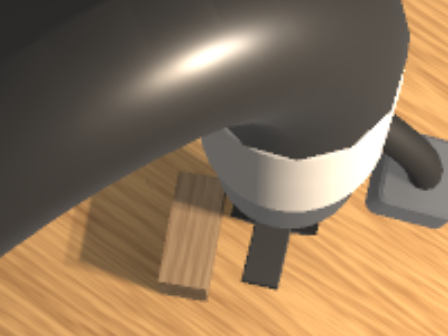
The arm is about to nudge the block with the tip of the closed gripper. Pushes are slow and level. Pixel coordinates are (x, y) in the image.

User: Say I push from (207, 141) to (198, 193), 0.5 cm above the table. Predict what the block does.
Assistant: It slides along with almost no turn.
